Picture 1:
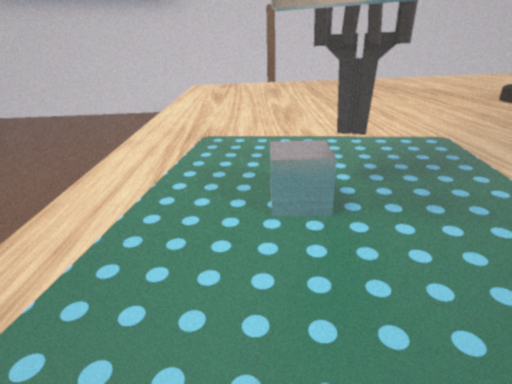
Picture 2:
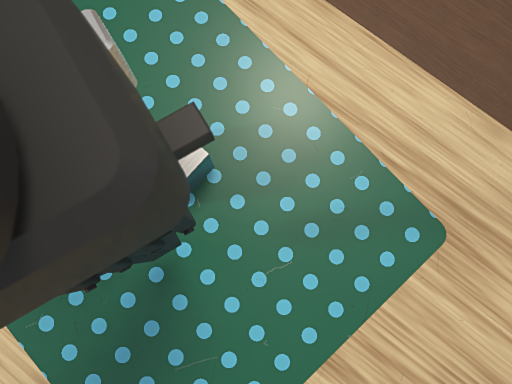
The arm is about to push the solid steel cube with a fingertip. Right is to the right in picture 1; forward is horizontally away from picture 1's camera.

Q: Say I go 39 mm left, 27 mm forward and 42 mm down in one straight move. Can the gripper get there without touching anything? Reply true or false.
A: false
